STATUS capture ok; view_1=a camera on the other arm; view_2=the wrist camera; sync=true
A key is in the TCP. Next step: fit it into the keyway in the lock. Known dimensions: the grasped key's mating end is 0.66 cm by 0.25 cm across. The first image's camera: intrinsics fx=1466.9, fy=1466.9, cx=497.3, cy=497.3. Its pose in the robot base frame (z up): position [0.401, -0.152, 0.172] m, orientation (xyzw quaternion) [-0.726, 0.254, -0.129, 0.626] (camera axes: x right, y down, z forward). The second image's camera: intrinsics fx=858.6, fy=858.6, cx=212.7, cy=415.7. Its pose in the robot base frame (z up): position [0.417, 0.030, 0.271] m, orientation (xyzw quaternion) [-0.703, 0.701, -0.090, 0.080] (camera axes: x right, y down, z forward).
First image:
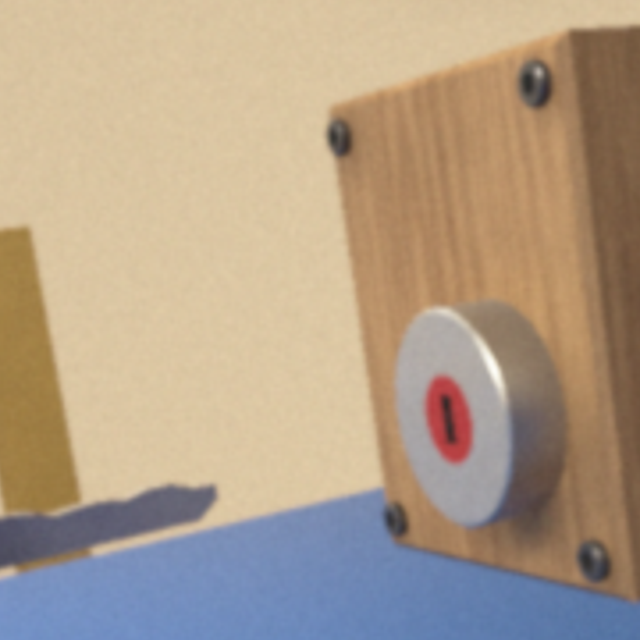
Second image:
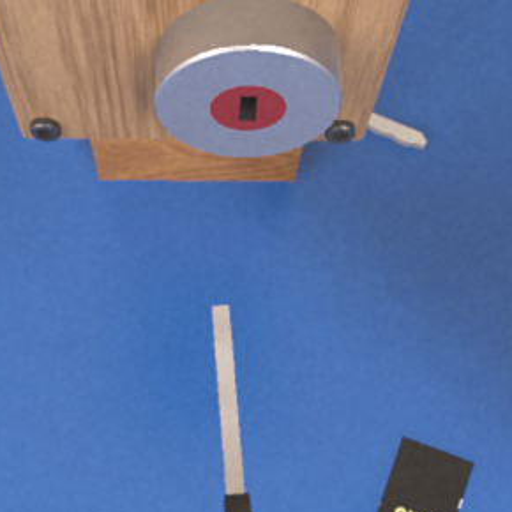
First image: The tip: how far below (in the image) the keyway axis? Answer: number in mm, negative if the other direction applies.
2.6
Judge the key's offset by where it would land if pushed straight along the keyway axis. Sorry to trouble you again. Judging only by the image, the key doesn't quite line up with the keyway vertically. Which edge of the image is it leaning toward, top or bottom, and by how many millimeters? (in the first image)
Bottom, 2.6 mm
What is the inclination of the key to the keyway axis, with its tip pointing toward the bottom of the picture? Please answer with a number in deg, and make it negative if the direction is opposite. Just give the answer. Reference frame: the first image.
-0.6
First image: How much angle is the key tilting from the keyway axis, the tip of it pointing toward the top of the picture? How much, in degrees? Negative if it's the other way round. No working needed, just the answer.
0.6
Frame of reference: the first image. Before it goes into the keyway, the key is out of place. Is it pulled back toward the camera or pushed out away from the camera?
Pushed out
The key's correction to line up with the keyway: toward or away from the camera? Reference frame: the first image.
Toward
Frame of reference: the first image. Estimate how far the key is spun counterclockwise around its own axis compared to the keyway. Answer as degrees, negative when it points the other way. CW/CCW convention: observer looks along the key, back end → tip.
0.8
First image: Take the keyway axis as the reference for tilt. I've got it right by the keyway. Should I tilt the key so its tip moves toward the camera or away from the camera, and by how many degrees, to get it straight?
Tip toward the camera, 4.1°
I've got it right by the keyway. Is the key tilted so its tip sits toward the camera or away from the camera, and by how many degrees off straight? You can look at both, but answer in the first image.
Tip away from the camera, 4.1°
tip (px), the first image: [212, 490]
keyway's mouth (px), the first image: [448, 419]
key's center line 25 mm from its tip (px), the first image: [22, 534]
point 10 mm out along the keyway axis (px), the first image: [384, 433]
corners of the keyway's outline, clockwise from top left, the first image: [440, 394], [450, 394], [457, 445], [447, 443]
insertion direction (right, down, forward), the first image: [0.84, -0.21, 0.50]
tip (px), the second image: [220, 308]
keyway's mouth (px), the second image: [248, 108]
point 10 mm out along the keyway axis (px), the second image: [248, 163]
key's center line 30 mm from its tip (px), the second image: [235, 496]
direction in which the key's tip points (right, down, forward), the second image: [-0.07, -0.97, 0.24]
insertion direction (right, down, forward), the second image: [0.00, -0.97, 0.24]
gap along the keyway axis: 33.4 mm
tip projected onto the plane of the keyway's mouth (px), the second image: [220, 120]
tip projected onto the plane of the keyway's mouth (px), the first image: [435, 441]
